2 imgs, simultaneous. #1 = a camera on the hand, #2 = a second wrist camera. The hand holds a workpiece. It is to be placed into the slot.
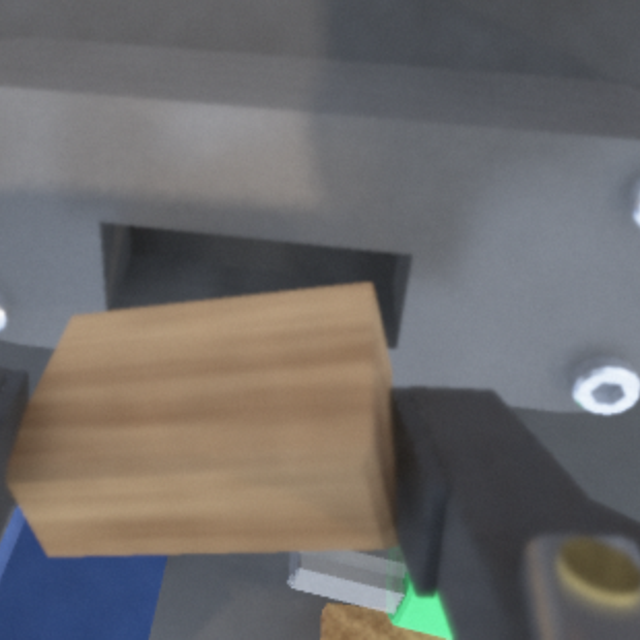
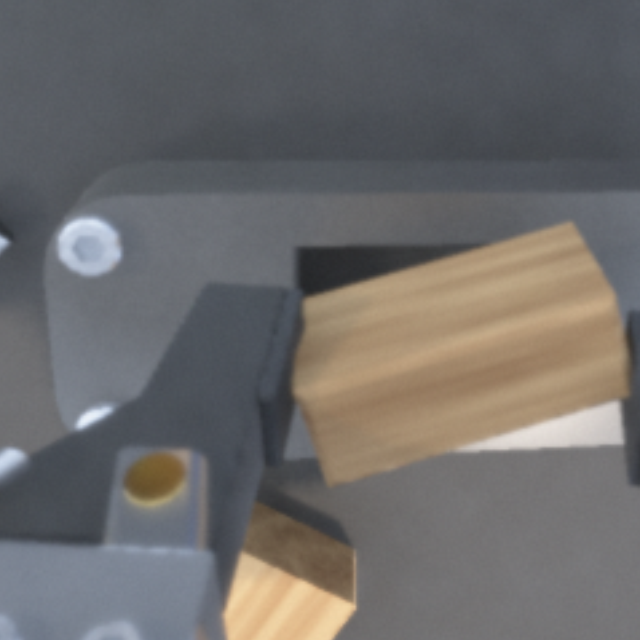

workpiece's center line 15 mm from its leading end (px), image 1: [203, 457]
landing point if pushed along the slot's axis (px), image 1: [238, 298]
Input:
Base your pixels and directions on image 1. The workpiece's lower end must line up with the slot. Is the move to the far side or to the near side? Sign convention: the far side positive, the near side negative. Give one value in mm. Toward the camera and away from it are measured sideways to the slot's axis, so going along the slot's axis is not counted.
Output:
-2.0
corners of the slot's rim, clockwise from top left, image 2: [292, 246], [572, 242], [565, 340], [294, 348]
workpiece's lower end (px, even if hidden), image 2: [449, 301]
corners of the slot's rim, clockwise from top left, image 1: [99, 221], [412, 254], [396, 349], [106, 314]
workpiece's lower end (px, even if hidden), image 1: [230, 336]
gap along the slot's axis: 5.8 mm
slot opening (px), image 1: [250, 286]
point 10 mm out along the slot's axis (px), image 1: [237, 353]
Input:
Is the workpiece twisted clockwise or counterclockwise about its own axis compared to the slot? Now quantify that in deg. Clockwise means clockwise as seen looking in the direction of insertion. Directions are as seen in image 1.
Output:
16° counterclockwise
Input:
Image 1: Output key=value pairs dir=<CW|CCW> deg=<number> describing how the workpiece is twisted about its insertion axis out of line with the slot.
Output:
dir=CCW deg=16
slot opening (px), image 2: [434, 295]
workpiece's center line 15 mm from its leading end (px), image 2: [464, 367]
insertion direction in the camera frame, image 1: [0.15, -0.48, 0.86]
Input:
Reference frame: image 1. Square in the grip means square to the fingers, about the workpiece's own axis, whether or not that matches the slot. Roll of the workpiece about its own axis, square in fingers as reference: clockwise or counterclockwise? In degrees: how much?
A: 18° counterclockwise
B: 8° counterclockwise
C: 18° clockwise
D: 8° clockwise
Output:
A
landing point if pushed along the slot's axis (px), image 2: [445, 280]
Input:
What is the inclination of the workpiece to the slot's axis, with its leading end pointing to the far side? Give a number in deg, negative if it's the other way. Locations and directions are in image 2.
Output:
-1
